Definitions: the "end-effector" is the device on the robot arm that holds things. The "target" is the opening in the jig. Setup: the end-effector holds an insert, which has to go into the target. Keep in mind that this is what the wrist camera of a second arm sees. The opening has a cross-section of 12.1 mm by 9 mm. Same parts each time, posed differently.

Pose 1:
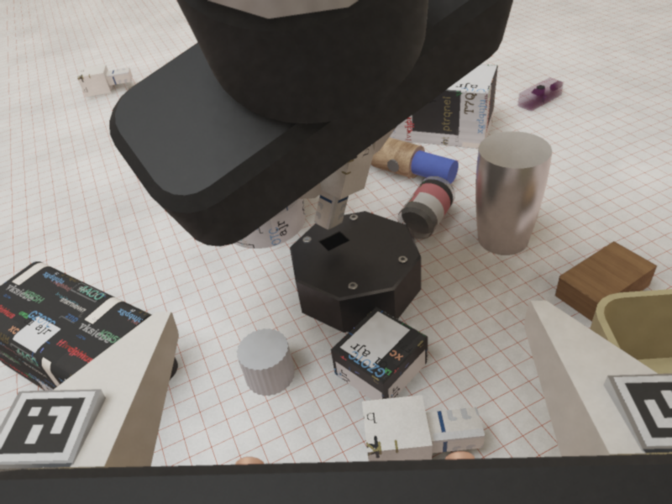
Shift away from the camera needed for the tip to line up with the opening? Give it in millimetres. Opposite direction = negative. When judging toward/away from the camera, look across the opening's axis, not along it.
1.3
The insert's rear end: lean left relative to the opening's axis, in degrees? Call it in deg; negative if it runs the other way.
-19
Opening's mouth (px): (334, 240)
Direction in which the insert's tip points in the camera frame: [-0.21, 0.84, 0.50]

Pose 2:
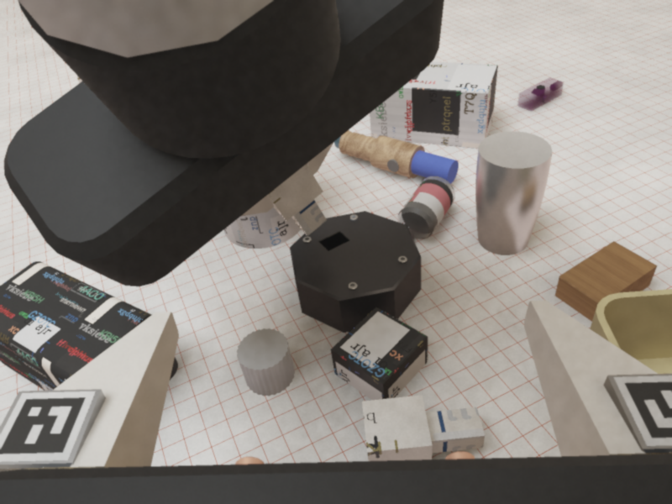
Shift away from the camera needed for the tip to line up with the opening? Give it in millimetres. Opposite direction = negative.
6.4
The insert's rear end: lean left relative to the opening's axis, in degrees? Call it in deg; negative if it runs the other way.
17
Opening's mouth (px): (334, 240)
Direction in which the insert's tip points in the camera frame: [0.37, 0.57, 0.74]
